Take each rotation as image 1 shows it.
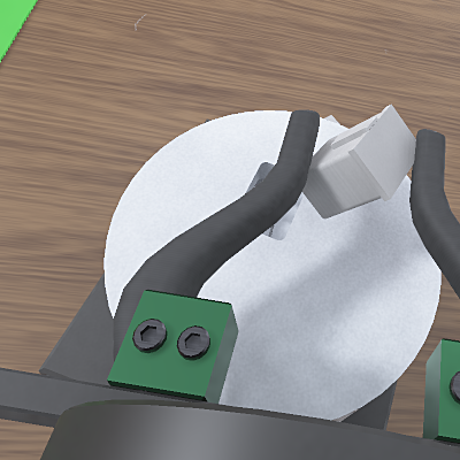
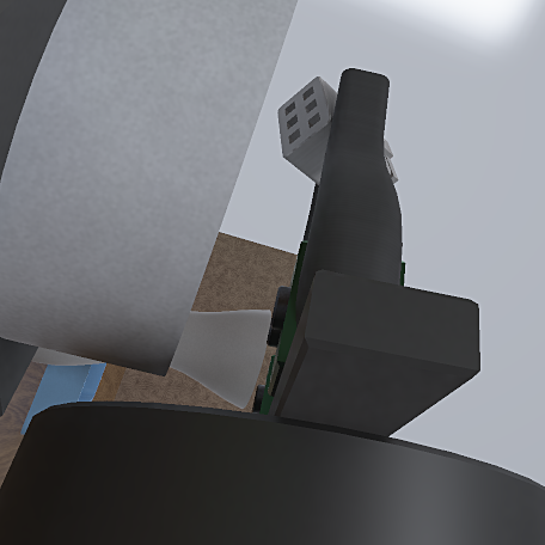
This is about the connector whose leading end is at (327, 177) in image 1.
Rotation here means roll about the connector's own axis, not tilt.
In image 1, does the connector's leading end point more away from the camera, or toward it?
away
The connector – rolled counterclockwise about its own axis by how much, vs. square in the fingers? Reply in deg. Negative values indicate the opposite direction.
-26
